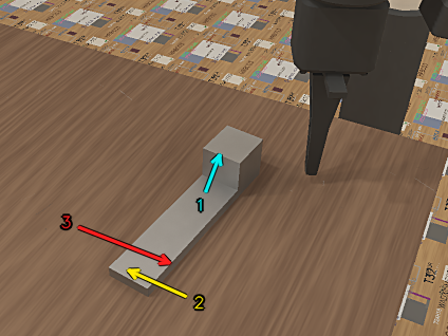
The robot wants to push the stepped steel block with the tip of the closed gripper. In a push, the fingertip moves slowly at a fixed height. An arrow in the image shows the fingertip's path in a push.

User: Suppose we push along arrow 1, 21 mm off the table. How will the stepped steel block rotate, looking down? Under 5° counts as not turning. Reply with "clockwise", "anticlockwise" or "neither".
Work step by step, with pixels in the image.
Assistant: The push goes from (205, 191) to (219, 155).
In the image, it goes mostly up.
The center of mass is at (209, 190). Projected to the push's height, it's at (209, 182).
The push's line passes through the center of mass.
Pushing up, through the center of mass, slides it with almost no turn.
Answer: neither
